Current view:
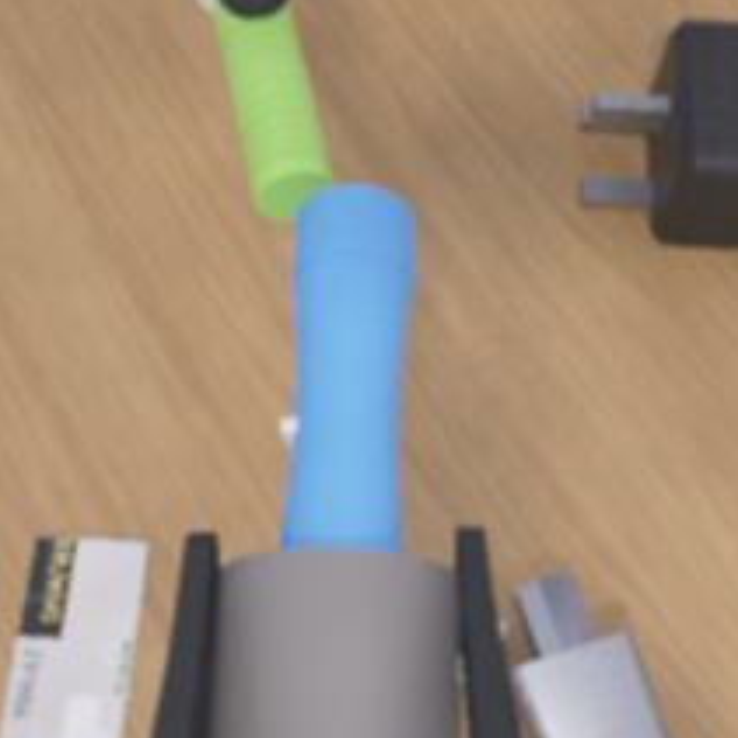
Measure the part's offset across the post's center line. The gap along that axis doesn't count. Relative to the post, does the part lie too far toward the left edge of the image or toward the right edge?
It lies too far toward the right edge.

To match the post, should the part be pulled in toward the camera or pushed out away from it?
Pulled in

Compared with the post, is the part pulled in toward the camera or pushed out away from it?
Pushed out

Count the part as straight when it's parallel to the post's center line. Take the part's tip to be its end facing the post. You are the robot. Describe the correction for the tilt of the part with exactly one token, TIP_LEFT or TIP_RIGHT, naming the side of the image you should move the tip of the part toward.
TIP_LEFT

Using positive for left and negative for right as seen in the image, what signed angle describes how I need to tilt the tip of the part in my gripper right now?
14°

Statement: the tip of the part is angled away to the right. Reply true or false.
true

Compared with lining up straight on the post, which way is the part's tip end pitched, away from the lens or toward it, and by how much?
Away from the lens, 2°

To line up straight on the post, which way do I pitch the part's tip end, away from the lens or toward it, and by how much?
Toward the lens, 2°
